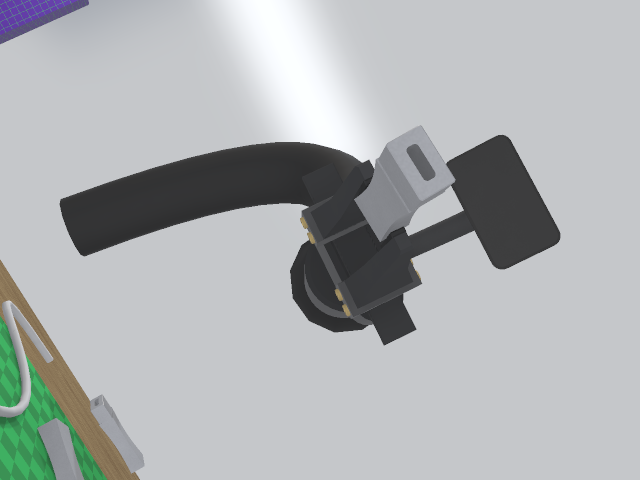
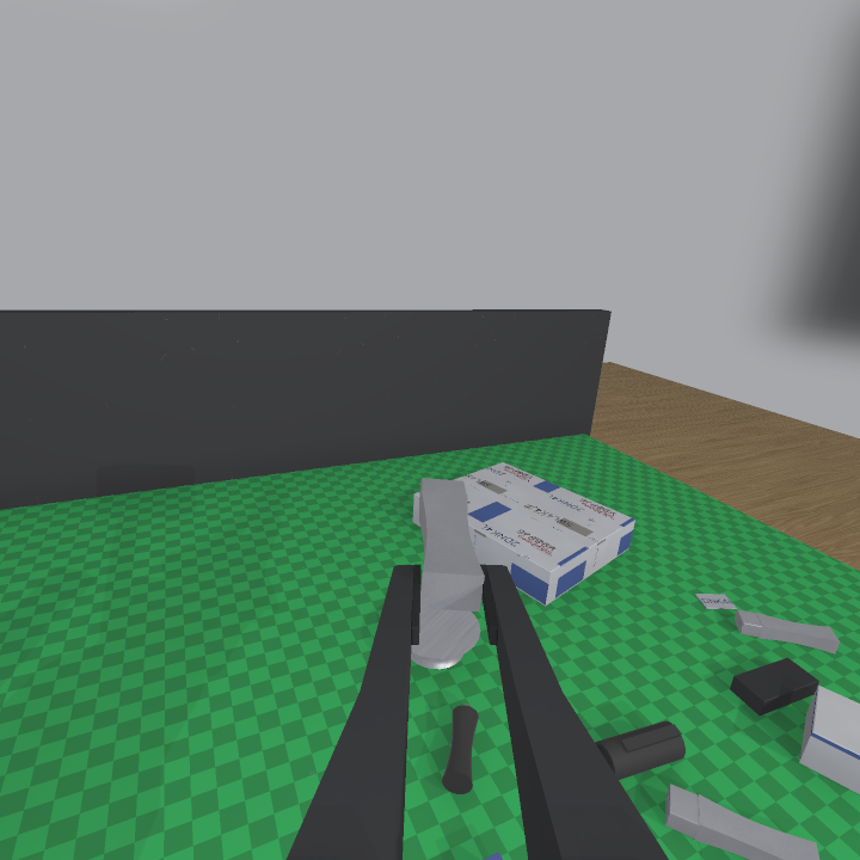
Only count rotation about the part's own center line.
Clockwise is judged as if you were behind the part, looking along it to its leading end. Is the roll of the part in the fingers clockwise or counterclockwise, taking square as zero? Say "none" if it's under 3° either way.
clockwise

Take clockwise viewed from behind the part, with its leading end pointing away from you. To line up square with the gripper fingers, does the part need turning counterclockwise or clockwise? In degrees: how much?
counterclockwise, 5°

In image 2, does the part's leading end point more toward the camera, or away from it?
away
